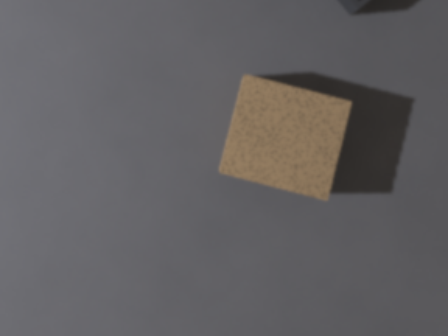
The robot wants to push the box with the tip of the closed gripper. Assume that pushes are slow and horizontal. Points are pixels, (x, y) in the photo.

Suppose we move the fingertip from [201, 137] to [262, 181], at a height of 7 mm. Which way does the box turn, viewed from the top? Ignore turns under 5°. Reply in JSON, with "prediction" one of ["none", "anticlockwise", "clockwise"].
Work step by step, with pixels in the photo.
In the photo, it goes mostly right.
The center of mass is at [283, 135].
The push's line passes below the center of mass.
Pushing right, below the center of mass, turns it counterclockwise.
Answer: {"prediction": "anticlockwise"}
